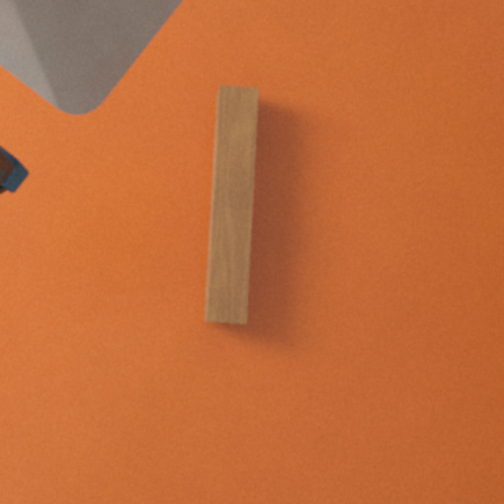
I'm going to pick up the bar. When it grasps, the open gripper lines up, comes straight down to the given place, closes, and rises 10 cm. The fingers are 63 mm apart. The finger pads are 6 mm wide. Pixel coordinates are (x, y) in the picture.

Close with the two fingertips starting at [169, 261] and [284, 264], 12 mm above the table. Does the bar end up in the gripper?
Yes.
